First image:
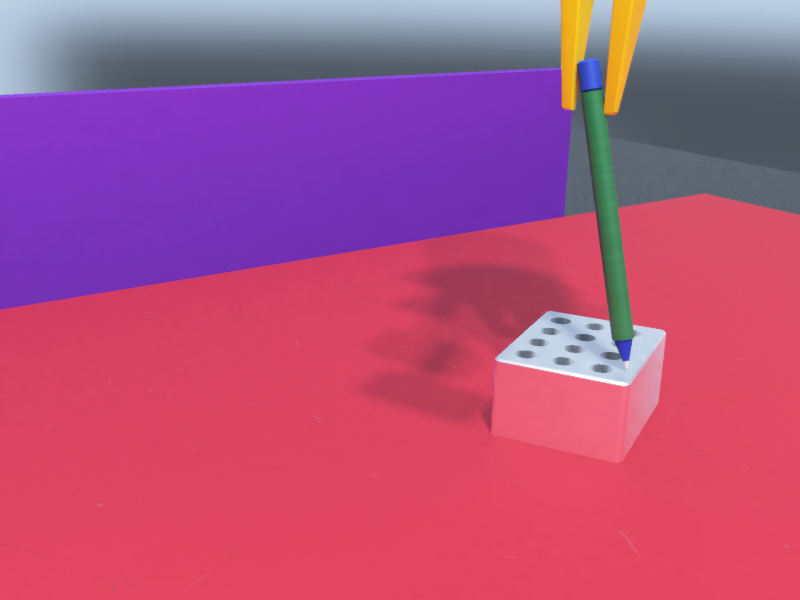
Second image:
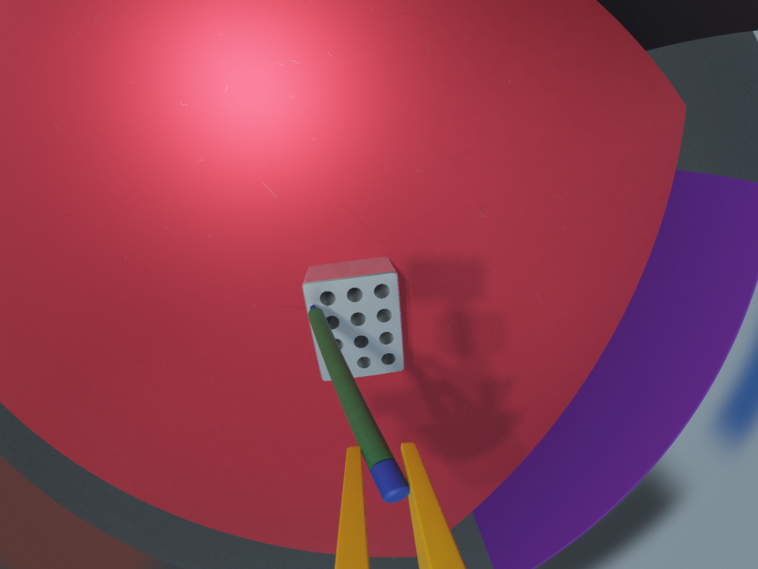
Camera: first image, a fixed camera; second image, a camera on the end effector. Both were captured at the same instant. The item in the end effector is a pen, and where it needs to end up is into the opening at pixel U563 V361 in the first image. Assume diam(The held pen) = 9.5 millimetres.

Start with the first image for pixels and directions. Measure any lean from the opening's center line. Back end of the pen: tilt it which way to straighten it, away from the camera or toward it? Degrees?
Toward the camera, 10.2°
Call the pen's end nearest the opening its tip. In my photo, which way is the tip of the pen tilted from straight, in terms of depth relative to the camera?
Toward the camera
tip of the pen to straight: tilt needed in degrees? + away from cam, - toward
+10.2°
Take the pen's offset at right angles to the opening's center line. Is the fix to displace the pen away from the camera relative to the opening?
Yes
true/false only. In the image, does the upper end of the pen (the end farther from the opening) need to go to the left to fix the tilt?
false
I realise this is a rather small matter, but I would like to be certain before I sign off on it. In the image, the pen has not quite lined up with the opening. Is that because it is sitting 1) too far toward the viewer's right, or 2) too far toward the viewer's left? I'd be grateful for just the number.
1
